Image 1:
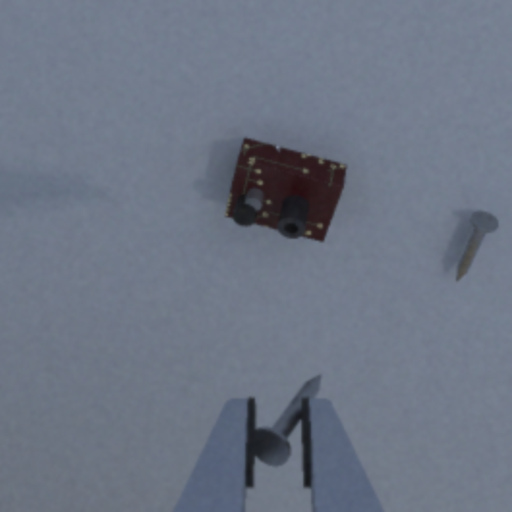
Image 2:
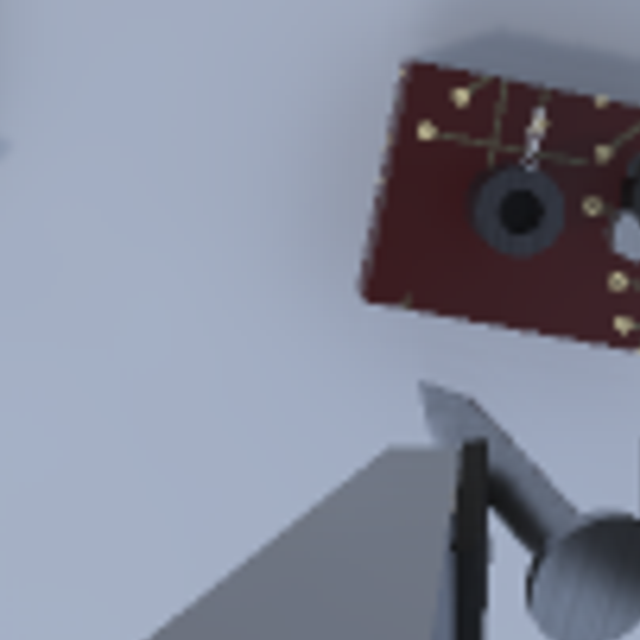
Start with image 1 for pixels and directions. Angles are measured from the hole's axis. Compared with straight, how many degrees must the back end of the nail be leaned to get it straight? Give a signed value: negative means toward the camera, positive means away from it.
+17°
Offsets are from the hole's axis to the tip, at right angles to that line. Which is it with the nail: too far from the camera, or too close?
Too close to the camera, 9.5 mm.
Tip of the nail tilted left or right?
Right
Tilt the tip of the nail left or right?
Left
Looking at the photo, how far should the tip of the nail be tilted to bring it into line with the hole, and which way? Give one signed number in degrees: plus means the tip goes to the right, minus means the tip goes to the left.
-18°
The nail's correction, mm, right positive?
-14.1 mm
